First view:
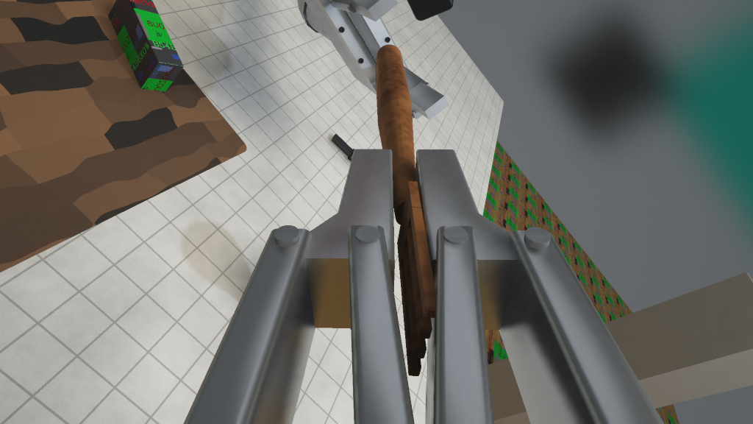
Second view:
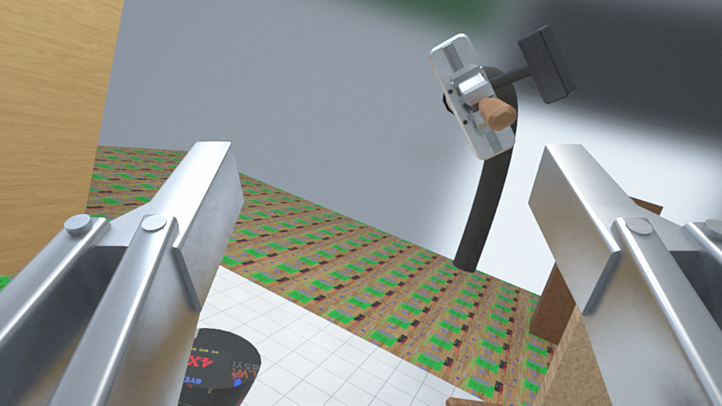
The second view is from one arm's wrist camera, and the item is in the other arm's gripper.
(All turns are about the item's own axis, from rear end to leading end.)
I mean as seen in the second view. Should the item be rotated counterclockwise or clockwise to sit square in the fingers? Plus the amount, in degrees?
clockwise, 6 degrees
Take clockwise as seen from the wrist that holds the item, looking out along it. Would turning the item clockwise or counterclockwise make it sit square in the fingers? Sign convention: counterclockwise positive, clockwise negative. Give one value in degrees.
6
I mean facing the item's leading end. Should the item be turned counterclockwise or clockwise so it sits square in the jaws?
clockwise
